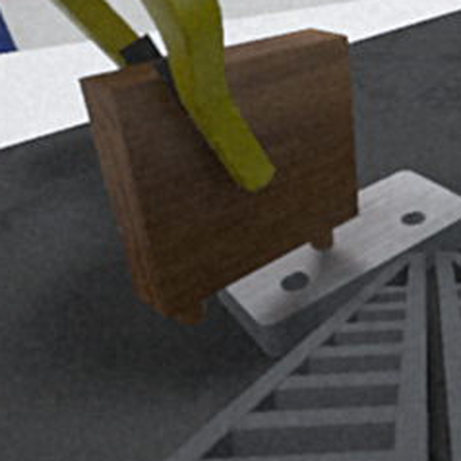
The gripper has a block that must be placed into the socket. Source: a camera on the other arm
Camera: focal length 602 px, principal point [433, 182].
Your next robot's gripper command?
Tilt the block's upper end 6 degrees to the left and 2 degrees toward the viewer, pivoting on its leading end. Turn it 11 degrees clockwise, as seen from its upper end. Move the block 23.6 mm to the right and 7.8 mm away from the viewer. Then push it straight in.
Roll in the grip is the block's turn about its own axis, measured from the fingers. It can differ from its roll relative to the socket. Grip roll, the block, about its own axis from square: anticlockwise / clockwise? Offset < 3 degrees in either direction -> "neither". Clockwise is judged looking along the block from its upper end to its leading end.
Anticlockwise
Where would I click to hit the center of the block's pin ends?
[263, 278]
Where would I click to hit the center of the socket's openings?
[358, 247]
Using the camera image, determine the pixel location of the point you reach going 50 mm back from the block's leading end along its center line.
[231, 68]
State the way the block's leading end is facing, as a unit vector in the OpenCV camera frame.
[0.00, 0.90, 0.44]
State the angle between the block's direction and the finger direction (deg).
23 degrees
